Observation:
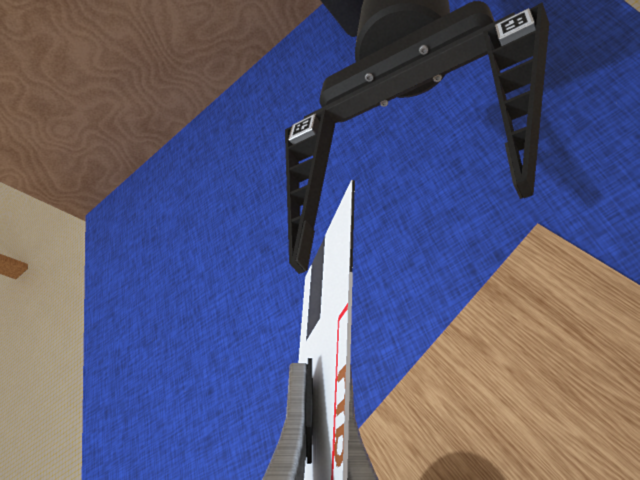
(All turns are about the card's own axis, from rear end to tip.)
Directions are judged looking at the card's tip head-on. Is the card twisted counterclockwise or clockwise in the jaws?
Counterclockwise
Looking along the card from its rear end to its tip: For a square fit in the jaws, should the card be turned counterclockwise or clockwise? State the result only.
Counterclockwise
